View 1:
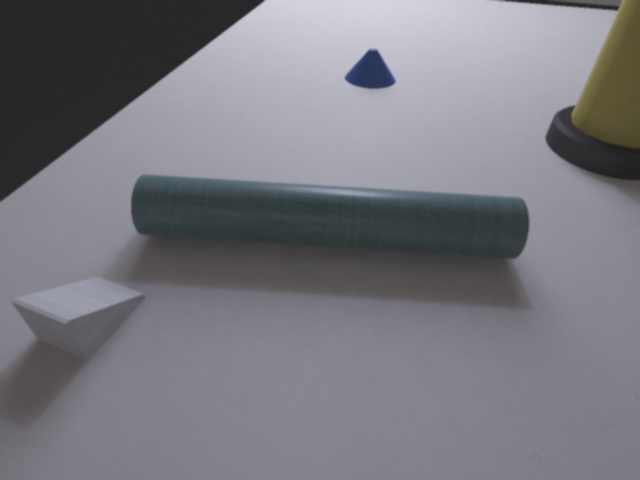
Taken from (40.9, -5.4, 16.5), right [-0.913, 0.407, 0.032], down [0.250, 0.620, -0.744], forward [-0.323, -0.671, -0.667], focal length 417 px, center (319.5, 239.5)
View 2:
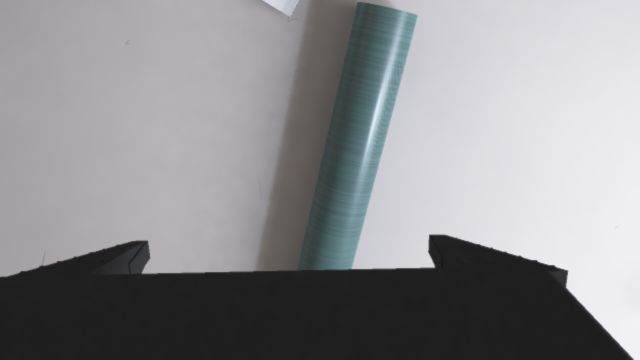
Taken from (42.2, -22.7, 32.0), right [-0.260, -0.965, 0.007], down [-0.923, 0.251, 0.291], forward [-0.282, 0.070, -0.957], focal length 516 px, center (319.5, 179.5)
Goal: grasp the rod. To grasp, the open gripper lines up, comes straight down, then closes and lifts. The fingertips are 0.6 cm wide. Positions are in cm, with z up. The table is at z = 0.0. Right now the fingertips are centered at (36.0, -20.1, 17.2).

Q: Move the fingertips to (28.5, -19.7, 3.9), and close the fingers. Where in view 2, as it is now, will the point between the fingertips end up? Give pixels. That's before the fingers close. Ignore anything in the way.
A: (328, 266)

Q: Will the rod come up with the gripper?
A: No.
